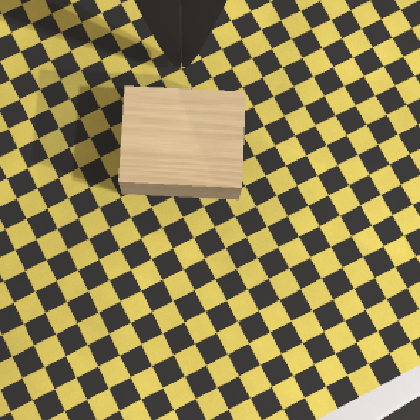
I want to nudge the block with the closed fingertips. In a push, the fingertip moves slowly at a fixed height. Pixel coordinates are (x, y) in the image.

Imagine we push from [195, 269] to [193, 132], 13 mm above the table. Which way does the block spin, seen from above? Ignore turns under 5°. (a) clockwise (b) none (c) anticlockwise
c
